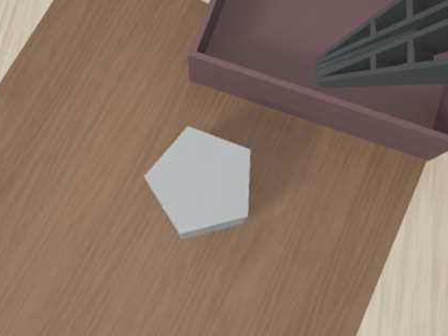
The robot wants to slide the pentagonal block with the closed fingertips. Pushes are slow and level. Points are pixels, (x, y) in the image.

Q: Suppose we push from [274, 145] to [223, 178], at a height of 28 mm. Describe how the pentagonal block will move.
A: It slides along with almost no turn.
